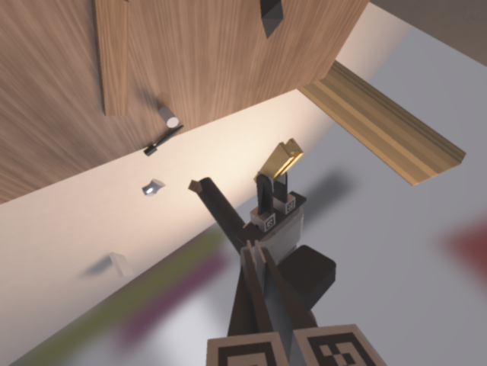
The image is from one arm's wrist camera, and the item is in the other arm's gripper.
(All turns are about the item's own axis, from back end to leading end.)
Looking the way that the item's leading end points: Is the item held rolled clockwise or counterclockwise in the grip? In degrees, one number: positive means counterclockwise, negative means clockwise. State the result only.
6.9
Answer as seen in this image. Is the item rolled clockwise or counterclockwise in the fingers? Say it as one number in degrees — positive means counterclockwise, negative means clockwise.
-6.9
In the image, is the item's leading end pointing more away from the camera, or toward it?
Toward
